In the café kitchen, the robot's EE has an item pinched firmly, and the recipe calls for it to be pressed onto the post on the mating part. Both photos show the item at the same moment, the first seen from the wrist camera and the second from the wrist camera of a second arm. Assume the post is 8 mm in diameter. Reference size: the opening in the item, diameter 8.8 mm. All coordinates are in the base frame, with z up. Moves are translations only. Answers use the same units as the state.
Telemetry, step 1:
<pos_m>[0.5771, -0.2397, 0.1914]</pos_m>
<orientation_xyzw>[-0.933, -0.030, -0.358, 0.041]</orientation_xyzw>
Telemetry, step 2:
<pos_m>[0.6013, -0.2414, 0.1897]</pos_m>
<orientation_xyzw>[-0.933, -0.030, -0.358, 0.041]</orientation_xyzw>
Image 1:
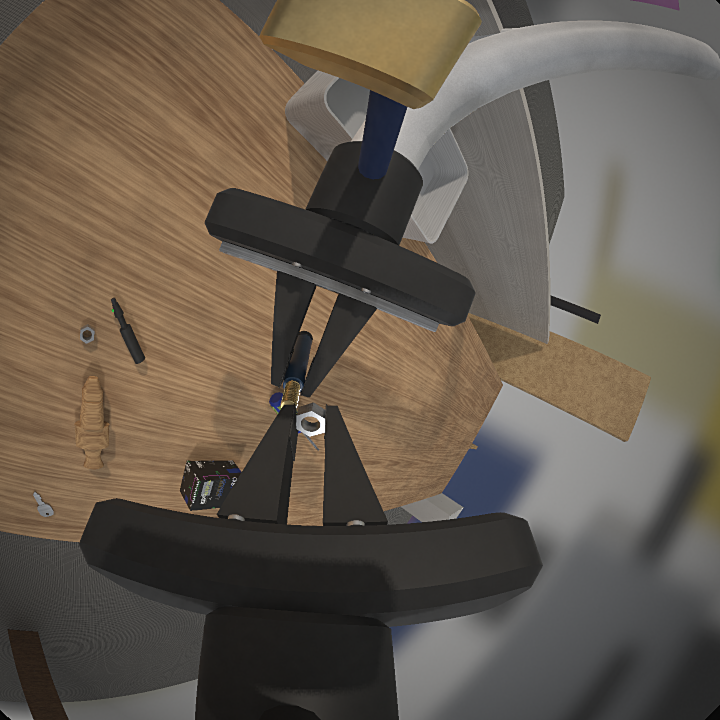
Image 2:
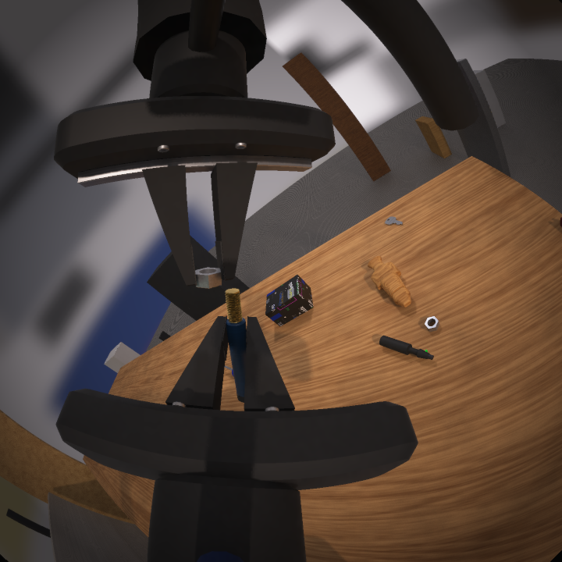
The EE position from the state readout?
[0.6013, -0.2414, 0.1897]
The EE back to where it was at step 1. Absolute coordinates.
[0.5771, -0.2397, 0.1914]
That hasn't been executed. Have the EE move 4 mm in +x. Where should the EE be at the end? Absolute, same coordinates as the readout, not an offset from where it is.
[0.6053, -0.2414, 0.1897]
